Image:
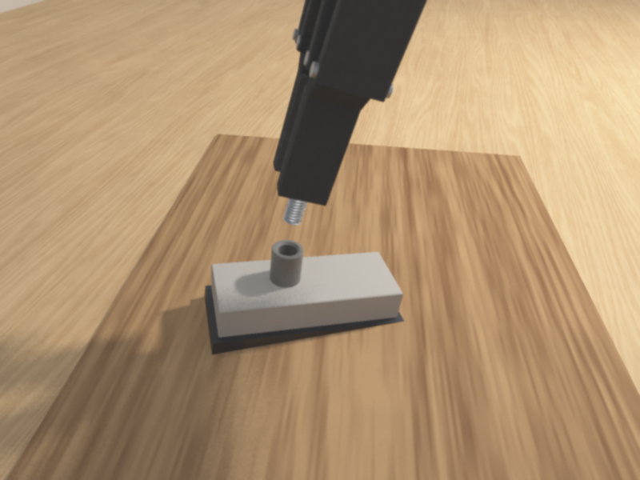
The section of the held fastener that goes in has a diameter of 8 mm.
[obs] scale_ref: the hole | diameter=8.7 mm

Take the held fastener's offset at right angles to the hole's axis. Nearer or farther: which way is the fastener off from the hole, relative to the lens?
Nearer

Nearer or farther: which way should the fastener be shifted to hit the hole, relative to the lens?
Farther

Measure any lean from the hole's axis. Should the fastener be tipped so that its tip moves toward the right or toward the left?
Its tip should move toward the right.

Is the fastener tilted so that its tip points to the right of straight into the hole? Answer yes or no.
no

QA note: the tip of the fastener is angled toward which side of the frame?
Left
